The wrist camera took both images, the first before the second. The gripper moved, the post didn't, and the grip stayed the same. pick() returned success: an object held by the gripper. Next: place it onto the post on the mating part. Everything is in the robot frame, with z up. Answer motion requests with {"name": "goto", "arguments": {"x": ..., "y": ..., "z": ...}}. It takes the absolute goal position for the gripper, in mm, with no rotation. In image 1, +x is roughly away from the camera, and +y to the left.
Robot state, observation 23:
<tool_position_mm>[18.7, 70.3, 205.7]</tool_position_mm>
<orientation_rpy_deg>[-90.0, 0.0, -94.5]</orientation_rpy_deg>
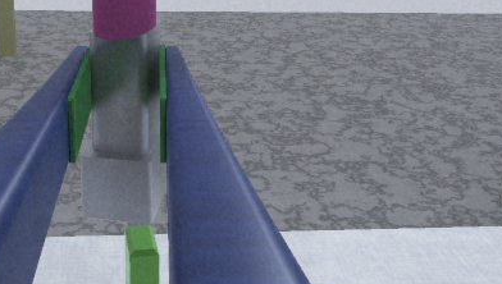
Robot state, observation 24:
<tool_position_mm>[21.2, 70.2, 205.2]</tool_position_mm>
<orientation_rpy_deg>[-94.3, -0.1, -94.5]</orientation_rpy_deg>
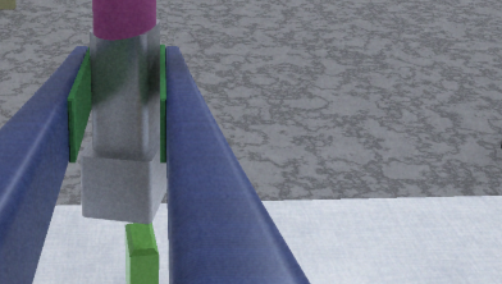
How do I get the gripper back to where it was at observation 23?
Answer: {"name": "goto", "arguments": {"x": 18.7, "y": 70.3, "z": 205.7}}

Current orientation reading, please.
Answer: [-94.3, -0.1, -94.5]
